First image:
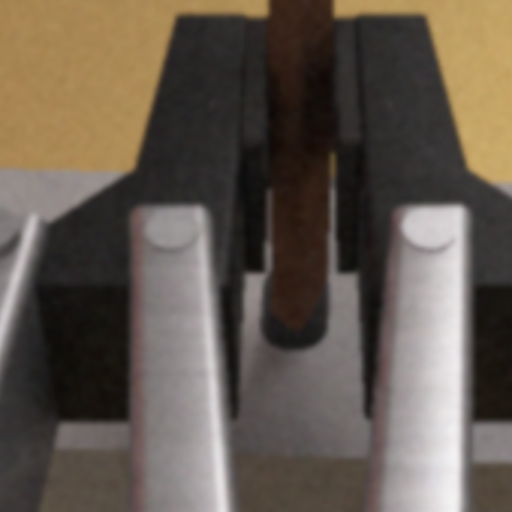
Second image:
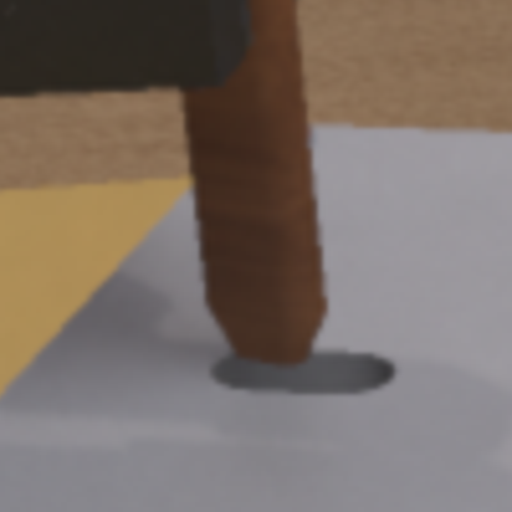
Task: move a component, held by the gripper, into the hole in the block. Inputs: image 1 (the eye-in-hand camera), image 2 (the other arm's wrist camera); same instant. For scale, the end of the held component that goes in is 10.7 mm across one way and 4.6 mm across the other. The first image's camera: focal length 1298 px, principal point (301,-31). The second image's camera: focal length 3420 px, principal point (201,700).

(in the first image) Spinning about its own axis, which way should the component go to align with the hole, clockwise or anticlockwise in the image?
It should go anticlockwise.
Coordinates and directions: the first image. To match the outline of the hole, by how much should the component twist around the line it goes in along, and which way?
Anticlockwise, 21.6°.
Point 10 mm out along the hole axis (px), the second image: (295,249)
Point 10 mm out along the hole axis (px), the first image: (294,247)
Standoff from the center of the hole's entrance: 1.5 mm
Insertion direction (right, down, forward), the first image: [0.00, 0.84, 0.54]
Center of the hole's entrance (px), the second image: (302,371)
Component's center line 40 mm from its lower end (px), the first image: (301,58)
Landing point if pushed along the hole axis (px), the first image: (300,318)
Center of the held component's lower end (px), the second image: (271,355)
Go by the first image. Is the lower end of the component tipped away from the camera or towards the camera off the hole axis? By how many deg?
Away, 2.7°
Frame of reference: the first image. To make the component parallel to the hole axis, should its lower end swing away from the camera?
No
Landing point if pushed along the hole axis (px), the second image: (273,373)
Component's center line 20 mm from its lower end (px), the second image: (243,106)
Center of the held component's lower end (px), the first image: (300,310)
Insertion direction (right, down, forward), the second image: [0.07, 0.88, 0.47]
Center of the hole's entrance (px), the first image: (295,305)
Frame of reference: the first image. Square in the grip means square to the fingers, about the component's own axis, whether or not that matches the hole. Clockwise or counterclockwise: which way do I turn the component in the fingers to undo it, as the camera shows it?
counterclockwise
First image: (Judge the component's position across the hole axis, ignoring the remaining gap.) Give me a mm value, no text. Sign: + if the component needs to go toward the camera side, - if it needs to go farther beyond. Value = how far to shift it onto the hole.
-2.2
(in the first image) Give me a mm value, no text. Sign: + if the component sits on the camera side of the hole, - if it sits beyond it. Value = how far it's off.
2.2
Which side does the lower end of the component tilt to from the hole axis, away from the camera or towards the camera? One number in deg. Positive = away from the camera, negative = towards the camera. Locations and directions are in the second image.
-0.8
